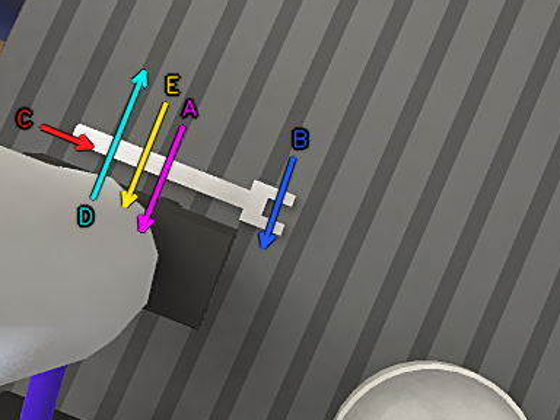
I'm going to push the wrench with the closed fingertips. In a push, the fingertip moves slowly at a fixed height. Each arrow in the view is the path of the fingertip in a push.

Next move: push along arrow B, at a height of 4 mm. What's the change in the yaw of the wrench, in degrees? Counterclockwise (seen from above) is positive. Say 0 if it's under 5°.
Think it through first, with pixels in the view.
The push goes from [293, 158] to [263, 246].
In the view, it goes mostly down.
The center of mass is at [191, 177].
The push's line passes right of the center of mass.
Pushing down, right of the center of mass, turns it clockwise.
Answer: -30
